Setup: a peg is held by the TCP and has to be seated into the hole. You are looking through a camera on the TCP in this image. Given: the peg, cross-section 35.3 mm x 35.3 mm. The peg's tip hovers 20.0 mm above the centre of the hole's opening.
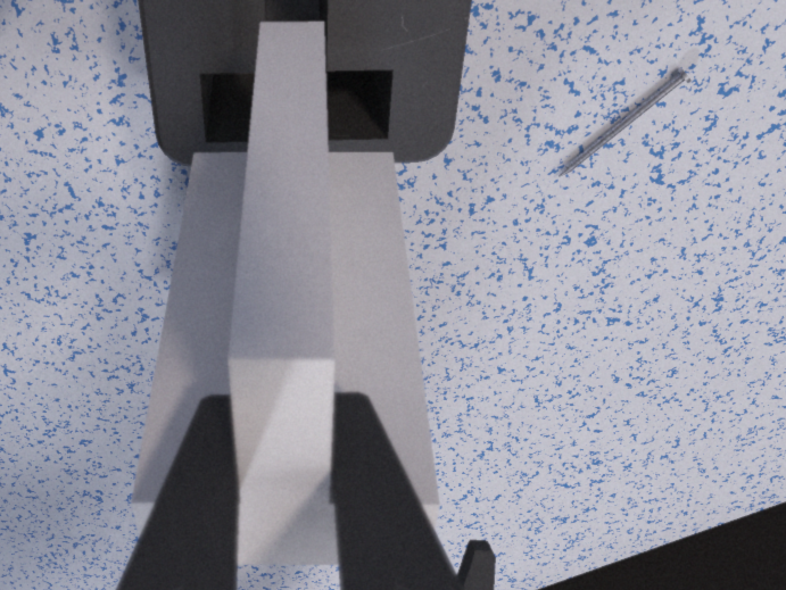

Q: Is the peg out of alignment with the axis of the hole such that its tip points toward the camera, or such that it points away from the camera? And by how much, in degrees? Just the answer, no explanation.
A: 2.4° toward
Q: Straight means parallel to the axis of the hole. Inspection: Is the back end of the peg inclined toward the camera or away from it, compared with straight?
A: The back end is inclined 2.4° away from the camera.
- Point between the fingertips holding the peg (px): (284, 403)
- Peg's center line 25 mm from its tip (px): (290, 207)
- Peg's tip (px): (292, 126)
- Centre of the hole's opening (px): (296, 48)
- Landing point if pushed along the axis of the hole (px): (290, 78)
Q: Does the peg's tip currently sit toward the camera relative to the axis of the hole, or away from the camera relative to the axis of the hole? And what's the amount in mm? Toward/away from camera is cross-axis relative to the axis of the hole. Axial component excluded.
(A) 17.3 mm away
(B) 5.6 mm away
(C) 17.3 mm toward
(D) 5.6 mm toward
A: B
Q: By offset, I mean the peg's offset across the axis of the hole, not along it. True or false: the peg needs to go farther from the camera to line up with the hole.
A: False
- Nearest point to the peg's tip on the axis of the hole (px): (299, 94)
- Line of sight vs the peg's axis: 28.1°
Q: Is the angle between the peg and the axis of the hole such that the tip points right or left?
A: Right
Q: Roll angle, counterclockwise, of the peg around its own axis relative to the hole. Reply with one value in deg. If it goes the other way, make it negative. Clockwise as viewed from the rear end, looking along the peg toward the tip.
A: 0.0
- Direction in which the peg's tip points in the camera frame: [0.02, -0.73, 0.68]
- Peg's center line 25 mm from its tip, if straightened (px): (296, 201)
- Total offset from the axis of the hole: 5.7 mm
